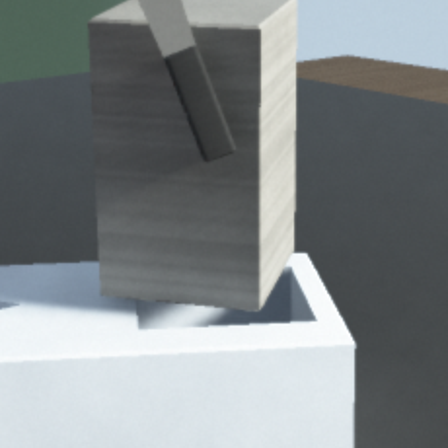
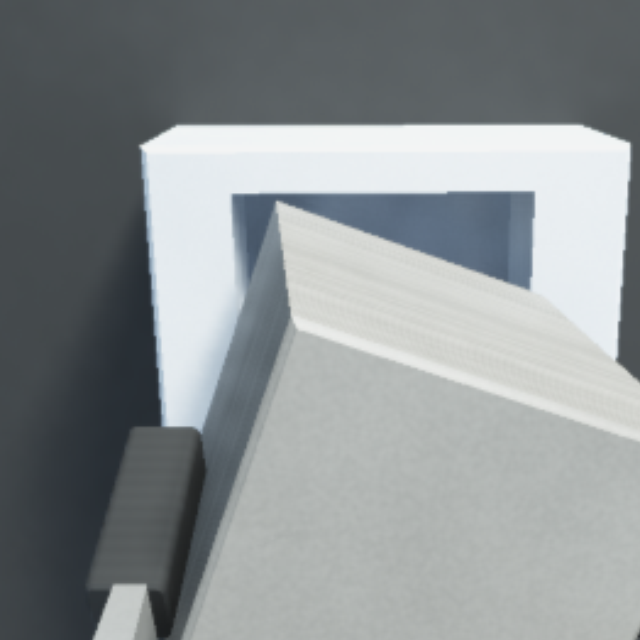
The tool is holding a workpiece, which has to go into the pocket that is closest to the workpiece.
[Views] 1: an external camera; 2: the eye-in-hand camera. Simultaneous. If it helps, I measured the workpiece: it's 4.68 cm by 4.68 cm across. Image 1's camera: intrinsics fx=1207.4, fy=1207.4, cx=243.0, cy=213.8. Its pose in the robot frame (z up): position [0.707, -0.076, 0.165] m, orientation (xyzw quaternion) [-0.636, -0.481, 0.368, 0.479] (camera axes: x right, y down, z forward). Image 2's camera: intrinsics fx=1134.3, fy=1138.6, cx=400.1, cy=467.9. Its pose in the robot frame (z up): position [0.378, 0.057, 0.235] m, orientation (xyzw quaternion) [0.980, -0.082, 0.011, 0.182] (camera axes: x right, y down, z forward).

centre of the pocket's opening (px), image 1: (220,295)
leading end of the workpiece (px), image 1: (201,274)
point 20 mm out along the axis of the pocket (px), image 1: (219,231)
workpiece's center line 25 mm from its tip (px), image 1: (200,195)
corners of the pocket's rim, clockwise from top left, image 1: (133,272), (291,266), (318,321), (137,330)
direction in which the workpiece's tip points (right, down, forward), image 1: [0.00, 0.94, 0.34]
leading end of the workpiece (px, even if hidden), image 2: (365,380)
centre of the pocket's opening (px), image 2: (384,341)
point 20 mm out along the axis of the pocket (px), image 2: (389,373)
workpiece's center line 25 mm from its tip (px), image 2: (380,427)
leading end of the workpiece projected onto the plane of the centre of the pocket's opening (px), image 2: (364,370)
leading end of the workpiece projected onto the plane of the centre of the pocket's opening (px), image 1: (201,292)
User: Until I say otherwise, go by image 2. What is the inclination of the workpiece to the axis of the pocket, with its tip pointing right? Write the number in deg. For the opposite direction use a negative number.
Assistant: -4
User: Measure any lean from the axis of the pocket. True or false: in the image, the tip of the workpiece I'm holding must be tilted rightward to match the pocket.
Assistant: True
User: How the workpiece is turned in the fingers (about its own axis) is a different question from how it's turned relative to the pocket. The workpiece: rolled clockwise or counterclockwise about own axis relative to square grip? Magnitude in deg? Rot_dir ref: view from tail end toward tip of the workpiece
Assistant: 20 degrees clockwise
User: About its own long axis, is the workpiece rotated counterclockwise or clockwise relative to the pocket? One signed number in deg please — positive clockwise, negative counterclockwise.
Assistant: 20
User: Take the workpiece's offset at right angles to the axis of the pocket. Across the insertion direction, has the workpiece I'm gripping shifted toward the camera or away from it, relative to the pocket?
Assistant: It has shifted away from the camera.
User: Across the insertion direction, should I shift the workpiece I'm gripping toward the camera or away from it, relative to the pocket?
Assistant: I should shift it toward the camera.
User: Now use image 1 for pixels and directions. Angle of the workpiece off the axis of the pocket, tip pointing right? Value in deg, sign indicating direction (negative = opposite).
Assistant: 0
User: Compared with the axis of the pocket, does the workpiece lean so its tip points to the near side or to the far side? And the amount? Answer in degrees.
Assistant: 4 degrees to the far side
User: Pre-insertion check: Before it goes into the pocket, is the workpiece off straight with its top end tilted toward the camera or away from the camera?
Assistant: Its top end is tilted 4° toward the camera.
